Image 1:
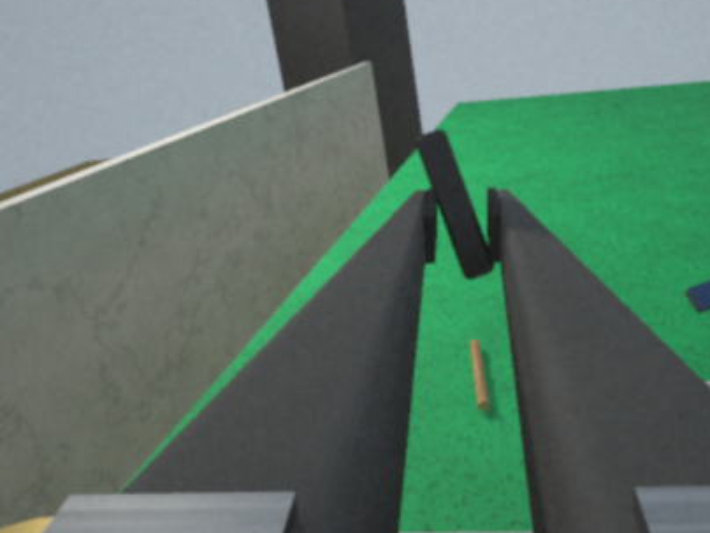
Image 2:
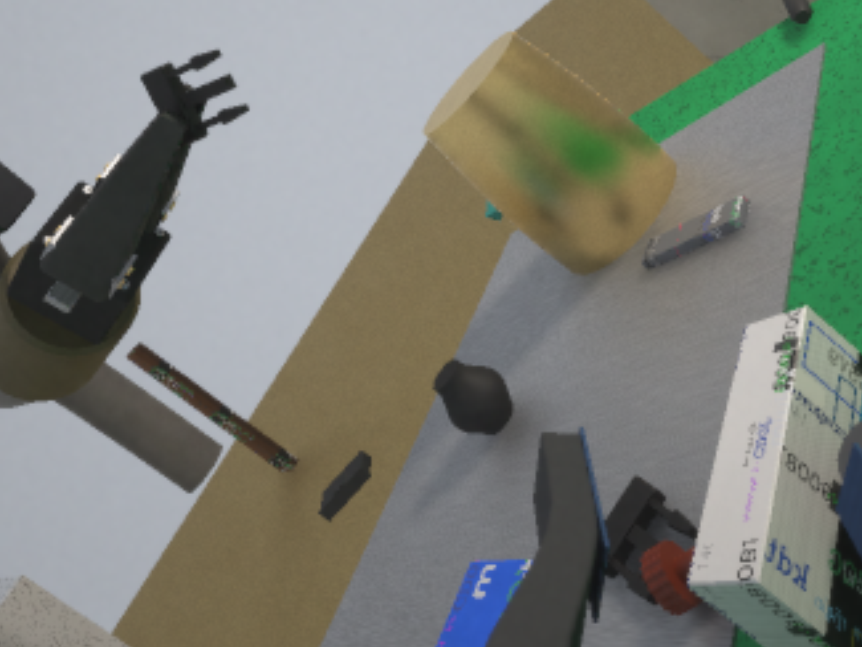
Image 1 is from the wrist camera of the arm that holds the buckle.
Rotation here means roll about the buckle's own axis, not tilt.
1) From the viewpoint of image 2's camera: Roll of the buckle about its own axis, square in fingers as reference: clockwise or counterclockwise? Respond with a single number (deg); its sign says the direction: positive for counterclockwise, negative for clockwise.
-19.5
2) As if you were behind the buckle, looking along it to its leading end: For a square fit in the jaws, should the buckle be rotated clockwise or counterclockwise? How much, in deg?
19.5° clockwise
